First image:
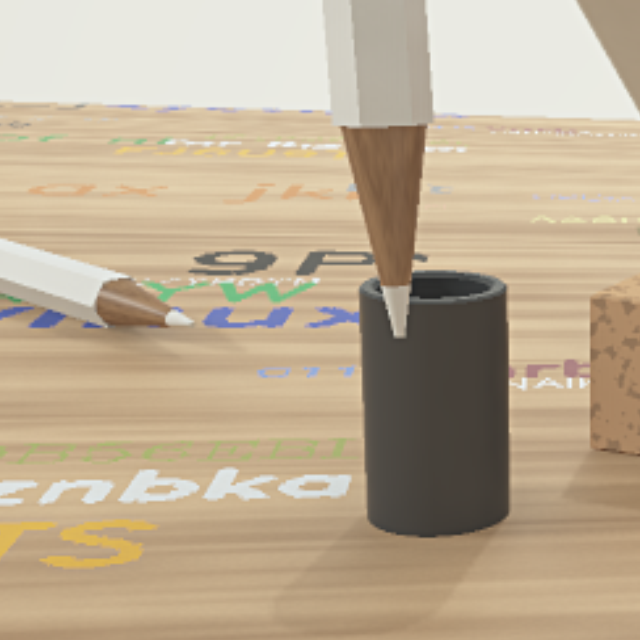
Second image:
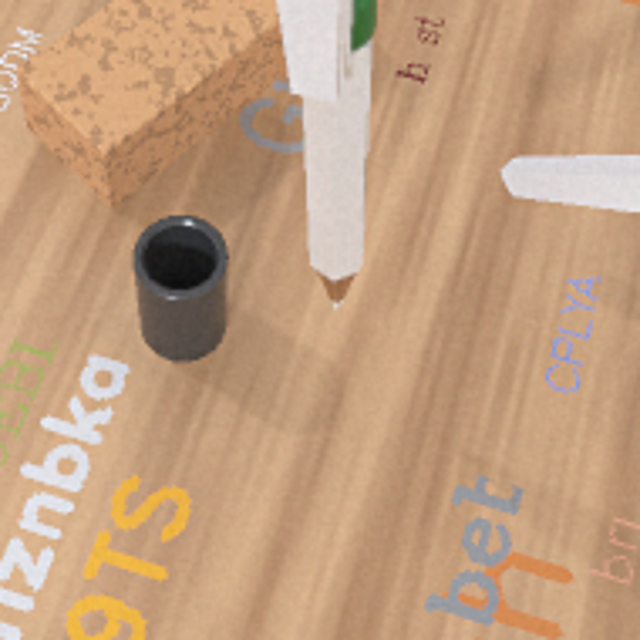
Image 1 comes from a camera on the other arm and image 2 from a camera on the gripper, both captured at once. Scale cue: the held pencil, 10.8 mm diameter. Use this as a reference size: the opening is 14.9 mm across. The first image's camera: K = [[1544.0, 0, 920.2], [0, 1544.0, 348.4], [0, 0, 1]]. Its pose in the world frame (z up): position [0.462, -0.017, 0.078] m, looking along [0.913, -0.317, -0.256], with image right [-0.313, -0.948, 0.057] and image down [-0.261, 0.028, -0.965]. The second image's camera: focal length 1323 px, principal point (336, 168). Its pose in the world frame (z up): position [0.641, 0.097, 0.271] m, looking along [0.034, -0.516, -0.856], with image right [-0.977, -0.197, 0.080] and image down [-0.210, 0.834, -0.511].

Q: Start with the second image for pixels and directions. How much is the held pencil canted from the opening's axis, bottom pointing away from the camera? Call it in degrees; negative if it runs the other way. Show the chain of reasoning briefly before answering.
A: If it were straight, the held pencil would be seen about 25° from end-on
It's seen about 23° from end-on
Its upper end leans 25 - 23 = 2° nearer to the camera, so its bottom points further from the camera
So: 2
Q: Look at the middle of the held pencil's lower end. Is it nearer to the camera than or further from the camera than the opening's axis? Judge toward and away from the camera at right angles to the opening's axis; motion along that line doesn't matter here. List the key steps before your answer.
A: The second image: bottom at (337, 307), opening at (180, 255)
The first image: bottom at (399, 336), opening at (434, 284)
Let g be the gap along the axis, d the offset away from the second image's camera, and s the offset to the right in the second image
s ≈ 32.1 mm
In the second image it looks -11.9 mm out along the axis: 0.45 g + 0.88 d - 0.12 s = -11.9
In the first image it looks -5.9 mm out along the axis: 0.97 g + 0.04 d - 0.22 s = -5.9
Solving: g = 1.6 mm, d = -10.0 mm
So: nearer
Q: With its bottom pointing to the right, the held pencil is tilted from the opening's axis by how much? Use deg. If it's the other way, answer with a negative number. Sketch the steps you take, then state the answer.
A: Bottom at (337, 307)
50 mm back along its center line: (337, 187)
If it were straight, that would be at (361, 181)
The difference has a component of 23.7 px to the left
At about 5.97 px/mm, that's 23.7 / 5.97 = 4.0 mm
Its upper end leans asin(4.0 / 50) = 5° that way, so its bottom points to the right
So: 5
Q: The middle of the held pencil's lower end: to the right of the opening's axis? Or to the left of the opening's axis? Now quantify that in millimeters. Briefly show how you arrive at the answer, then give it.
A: Bottom at (337, 307), opening at (180, 255)
Gap along the axis ≈ 1.6 mm
Pushed straight in, it lands at (336, 310)
Its miss has a component of 159.0 px to the right
Scale that way ≈ 4.96 px/mm
Offset = 159.0 / 4.96 = 32.1 mm
So: right, 32.1 mm
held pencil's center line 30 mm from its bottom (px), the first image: (380, 71)
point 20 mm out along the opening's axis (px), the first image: (430, 137)
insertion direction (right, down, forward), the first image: [-0.06, 0.97, 0.26]
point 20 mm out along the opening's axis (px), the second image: (178, 207)
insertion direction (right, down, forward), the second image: [-0.08, 0.51, 0.86]
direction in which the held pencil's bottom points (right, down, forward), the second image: [0.00, 0.49, 0.87]
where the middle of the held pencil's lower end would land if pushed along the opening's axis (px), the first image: (400, 349)
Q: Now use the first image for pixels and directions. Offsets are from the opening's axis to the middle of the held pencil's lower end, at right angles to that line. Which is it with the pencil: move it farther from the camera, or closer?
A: Move it farther from the camera, 33.4 mm.
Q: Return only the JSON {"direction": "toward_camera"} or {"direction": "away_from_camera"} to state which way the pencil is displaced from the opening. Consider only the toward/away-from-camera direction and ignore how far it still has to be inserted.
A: {"direction": "toward_camera"}
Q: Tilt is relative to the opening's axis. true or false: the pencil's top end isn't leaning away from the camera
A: false
